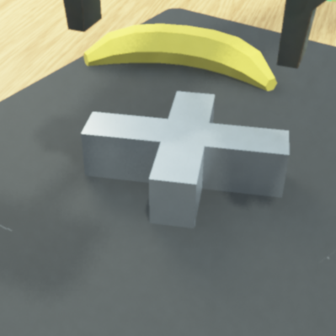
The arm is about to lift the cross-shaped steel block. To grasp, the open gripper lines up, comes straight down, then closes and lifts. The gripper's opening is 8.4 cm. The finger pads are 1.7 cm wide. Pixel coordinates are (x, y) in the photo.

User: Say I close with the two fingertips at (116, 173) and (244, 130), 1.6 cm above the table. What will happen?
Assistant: It's held firmly, and lifts cleanly.
